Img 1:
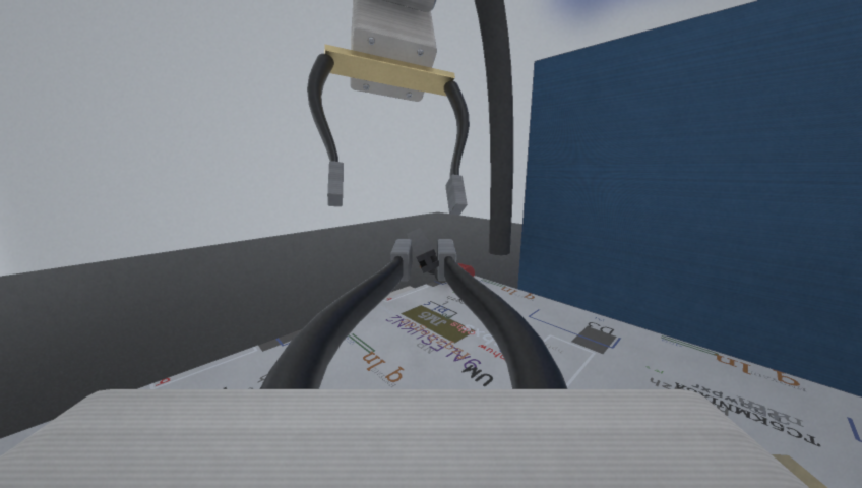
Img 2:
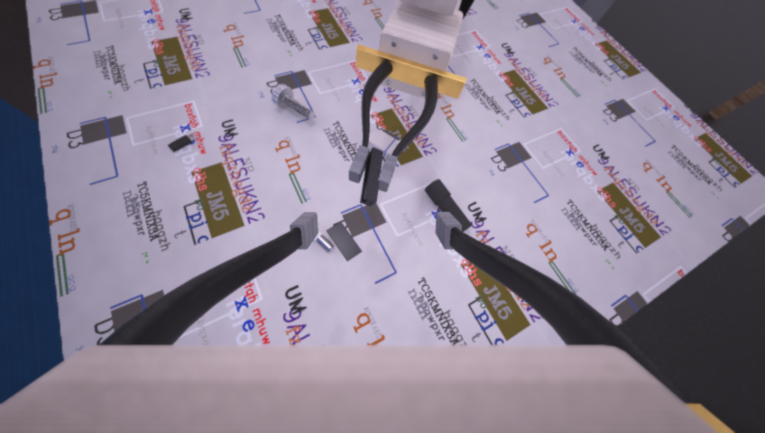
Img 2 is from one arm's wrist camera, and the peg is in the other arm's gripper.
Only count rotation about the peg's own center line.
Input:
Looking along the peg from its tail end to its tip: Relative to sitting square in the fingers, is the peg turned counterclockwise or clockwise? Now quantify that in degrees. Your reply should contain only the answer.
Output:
counterclockwise, 22°
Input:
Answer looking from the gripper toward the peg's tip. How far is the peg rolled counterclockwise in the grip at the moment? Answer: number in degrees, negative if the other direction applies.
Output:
22
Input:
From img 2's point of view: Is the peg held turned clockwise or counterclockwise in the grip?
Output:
clockwise
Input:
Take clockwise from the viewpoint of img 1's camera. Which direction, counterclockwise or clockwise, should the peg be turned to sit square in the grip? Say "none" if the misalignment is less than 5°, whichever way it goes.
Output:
clockwise
